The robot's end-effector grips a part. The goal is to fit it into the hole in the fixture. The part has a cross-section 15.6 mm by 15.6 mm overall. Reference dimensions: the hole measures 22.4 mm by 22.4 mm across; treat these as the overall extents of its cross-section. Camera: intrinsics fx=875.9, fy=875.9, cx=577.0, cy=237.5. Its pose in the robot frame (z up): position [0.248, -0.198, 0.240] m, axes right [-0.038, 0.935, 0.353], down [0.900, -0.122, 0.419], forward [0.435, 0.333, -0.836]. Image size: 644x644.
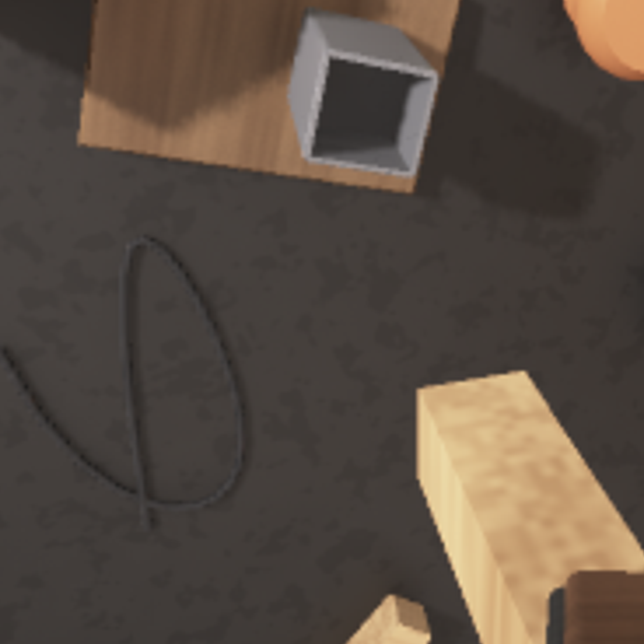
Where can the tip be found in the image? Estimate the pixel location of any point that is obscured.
(470, 422)
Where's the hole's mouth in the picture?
(372, 117)
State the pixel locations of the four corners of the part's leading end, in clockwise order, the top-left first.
(422, 389), (517, 373), (513, 452), (423, 470)
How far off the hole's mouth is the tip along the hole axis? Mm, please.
85.6 mm
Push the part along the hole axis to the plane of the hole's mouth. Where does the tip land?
(376, 198)
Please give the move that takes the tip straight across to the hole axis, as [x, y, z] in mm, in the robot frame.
[-19.5, 0.3, 0.0]
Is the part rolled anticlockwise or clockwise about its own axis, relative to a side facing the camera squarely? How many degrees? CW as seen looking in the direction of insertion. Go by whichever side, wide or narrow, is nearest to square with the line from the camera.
Clockwise, 23 degrees
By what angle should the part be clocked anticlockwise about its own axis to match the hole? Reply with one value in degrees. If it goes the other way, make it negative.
-13
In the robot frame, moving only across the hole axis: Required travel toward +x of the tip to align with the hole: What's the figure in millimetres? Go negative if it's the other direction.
-19.5
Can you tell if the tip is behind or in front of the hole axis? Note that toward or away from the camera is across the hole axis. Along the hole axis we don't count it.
Behind
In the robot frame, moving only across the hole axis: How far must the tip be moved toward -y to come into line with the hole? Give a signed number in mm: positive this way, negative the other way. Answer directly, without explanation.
-0.3
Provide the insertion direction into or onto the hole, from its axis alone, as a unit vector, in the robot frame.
[0.00, 0.00, -1.00]
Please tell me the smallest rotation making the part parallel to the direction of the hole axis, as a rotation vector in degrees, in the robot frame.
[2, 2, 0]
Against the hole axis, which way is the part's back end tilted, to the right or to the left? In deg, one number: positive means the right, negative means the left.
3
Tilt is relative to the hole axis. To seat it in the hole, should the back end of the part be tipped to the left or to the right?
left
